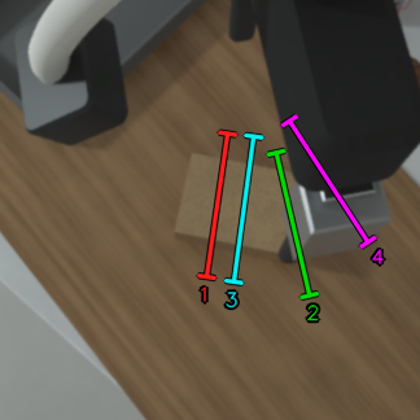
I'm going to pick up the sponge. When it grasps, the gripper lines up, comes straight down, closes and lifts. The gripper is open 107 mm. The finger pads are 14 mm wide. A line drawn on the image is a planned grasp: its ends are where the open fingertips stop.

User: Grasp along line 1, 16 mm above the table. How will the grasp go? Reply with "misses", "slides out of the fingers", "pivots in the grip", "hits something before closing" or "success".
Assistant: success
